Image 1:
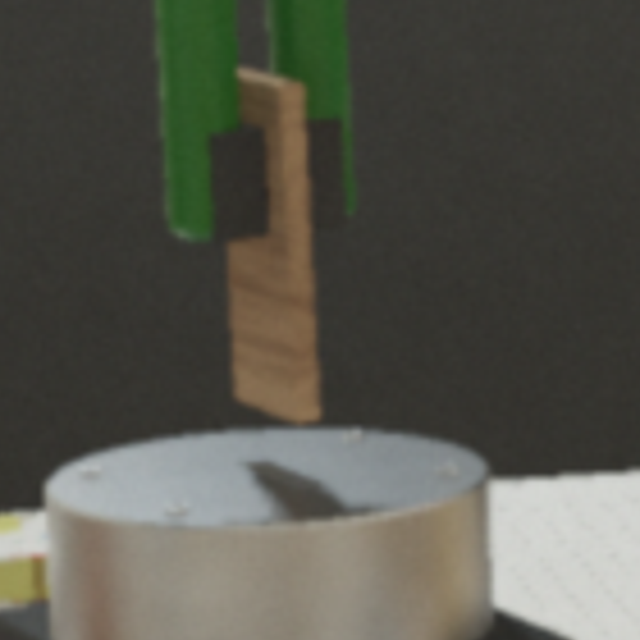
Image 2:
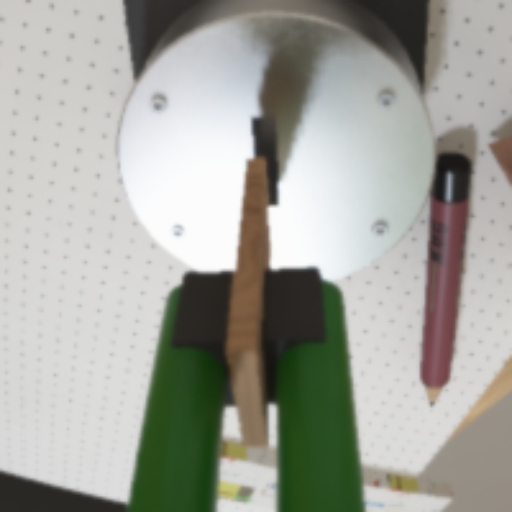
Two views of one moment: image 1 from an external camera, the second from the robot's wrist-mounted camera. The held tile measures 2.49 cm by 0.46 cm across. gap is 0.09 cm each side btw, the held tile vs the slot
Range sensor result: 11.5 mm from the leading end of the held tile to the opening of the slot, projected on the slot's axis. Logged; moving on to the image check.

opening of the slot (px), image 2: x=265, y=163
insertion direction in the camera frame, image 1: [0.02, 0.99, 0.14]
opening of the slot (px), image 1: x=282, y=474
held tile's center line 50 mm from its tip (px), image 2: x=251, y=352
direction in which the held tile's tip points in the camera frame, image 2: [-0.03, -0.57, 0.82]
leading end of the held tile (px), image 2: x=259, y=202
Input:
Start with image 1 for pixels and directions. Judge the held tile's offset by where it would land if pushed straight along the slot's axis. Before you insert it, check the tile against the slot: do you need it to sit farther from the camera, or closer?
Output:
Closer
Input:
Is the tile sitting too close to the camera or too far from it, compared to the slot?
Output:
Too far
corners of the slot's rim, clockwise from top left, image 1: x=236, y=464, x=266, y=460, x=330, y=485, x=299, y=490
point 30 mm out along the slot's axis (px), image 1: x=277, y=314
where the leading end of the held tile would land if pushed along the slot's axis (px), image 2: x=262, y=177
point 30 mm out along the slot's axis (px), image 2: x=258, y=235
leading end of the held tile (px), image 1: x=277, y=409
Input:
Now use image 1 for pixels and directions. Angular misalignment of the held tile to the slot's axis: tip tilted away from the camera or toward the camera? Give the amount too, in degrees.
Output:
away, 2 degrees
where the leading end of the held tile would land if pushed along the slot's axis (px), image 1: x=279, y=470
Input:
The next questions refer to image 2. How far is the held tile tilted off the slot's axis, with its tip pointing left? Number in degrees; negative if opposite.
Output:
2
